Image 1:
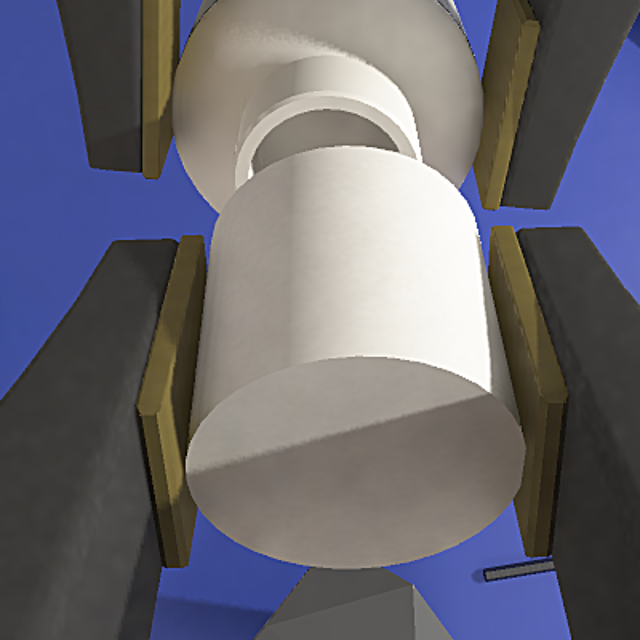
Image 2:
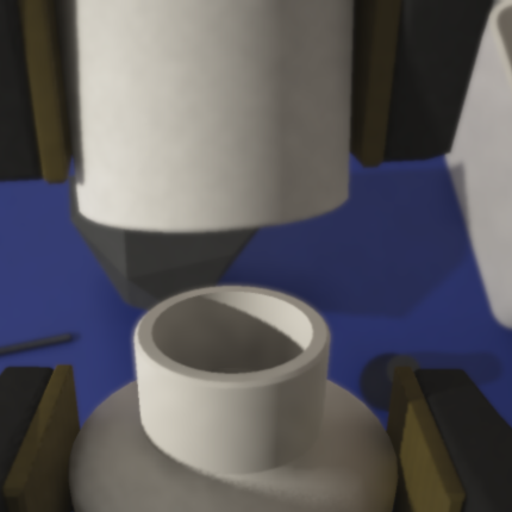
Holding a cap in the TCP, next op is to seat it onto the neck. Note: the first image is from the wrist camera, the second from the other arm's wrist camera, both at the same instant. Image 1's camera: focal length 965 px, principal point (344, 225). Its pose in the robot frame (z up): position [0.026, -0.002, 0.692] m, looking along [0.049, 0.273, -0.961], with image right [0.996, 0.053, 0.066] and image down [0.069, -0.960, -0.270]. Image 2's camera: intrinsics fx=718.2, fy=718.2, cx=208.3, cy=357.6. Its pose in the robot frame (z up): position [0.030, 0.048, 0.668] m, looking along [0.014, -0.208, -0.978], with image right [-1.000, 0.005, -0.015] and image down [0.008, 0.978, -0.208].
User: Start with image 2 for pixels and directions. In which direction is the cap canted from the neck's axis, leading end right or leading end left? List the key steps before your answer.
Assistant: Leading end at (213, 200)
10 mm back along its center line: (207, 86)
If it were straight, that would be at (211, 88)
The difference has a component of 4.1 px left
At about 11.52 px/mm, that's 4.1 / 11.52 = 0.4 mm
Its tail end leans asin(0.4 / 10) = 2° that way, so its leading end points right
Answer: Right
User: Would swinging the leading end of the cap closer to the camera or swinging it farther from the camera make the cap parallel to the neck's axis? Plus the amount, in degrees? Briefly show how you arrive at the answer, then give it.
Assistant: If it were straight, the cap would be seen about 70° from end-on
It's seen about 79° from end-on
Its tail end leans 79 - 70 = 9° farther from the camera, so its leading end points closer to the camera
Answer: Farther, 9°
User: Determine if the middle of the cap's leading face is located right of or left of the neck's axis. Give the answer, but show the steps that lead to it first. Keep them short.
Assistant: Leading end at (213, 200), neck at (231, 328)
Gap along the axis ≈ 13.6 mm
Pushed straight on, it lands at (215, 326)
Its miss has a component of 16.7 px left
Scale that way ≈ 9.69 px/mm
Offset = 16.7 / 9.69 = 1.7 mm
Answer: Left
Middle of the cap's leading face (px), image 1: (345, 255)
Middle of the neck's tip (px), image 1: (327, 182)
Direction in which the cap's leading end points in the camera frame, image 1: [-0.03, -0.63, 0.78]
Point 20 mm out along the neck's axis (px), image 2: (231, 132)
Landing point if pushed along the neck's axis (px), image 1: (343, 188)
